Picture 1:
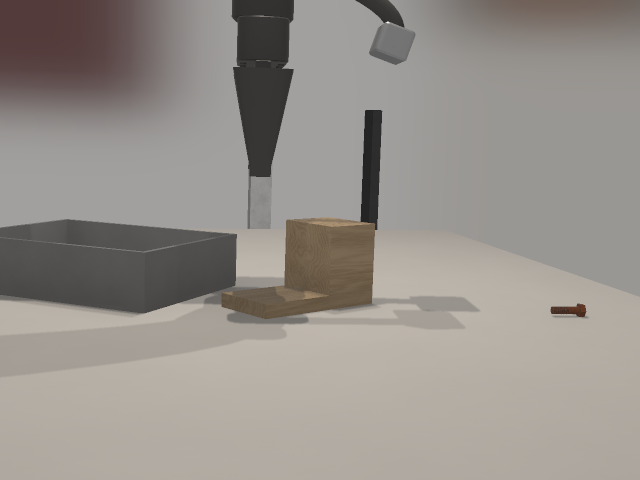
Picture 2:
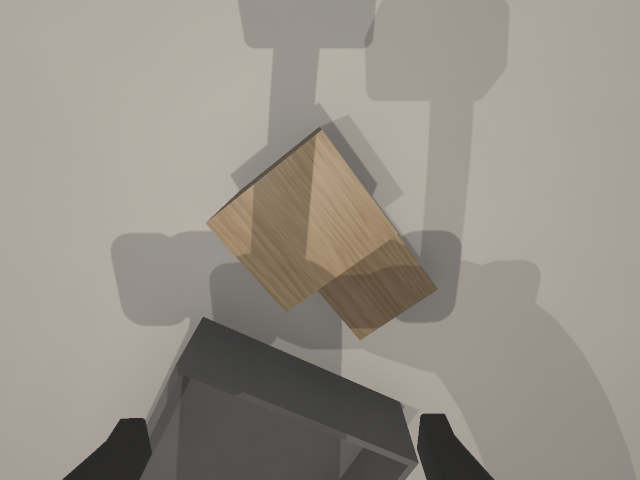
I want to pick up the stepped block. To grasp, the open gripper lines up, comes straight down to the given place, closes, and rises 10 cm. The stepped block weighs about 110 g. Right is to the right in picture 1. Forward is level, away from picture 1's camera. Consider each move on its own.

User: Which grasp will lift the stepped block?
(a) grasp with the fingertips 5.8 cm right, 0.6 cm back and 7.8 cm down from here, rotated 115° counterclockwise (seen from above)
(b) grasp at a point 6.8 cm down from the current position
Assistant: (a)

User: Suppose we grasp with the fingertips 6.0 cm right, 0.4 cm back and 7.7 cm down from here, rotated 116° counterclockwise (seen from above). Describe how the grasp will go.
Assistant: It's held firmly, and lifts cleanly.

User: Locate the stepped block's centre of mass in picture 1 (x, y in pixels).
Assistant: (319, 268)

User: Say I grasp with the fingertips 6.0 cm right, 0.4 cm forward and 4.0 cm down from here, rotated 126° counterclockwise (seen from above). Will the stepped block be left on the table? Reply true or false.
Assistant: false

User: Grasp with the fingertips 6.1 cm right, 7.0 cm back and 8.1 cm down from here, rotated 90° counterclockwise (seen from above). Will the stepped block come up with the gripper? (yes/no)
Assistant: no

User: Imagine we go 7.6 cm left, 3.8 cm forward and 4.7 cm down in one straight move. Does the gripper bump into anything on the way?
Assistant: No

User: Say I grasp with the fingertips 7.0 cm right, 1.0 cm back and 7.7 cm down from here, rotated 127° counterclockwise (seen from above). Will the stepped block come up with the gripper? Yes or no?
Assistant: Yes

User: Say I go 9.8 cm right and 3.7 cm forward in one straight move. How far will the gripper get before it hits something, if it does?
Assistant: All the way

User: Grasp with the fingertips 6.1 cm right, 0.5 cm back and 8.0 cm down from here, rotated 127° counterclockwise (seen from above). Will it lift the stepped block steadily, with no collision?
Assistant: Yes.

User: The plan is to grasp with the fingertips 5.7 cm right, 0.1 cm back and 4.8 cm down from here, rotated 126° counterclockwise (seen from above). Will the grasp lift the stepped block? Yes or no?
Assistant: Yes
